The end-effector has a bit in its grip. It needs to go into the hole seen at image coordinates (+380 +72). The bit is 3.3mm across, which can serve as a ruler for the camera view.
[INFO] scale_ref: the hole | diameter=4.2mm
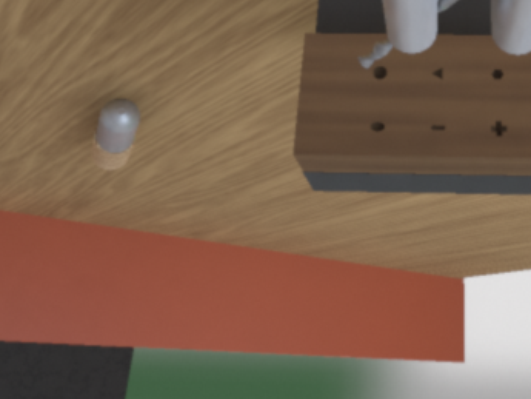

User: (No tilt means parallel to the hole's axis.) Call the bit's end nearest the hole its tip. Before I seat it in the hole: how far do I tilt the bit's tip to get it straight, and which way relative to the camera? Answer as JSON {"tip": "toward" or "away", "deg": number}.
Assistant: {"tip": "toward", "deg": 7.6}
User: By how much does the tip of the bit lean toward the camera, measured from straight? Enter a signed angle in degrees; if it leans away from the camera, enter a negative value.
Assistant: -7.6°
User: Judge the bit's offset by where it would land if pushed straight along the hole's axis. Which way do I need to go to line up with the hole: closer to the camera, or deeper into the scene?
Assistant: Deeper into the scene.
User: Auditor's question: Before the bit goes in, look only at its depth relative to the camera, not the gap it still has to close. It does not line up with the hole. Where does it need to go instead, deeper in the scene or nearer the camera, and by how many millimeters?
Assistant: Deeper in the scene, 16.2 mm
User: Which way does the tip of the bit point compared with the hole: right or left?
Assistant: Left
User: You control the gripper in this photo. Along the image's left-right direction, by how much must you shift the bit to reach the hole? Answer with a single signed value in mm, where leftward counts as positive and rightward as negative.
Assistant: -3.7 mm
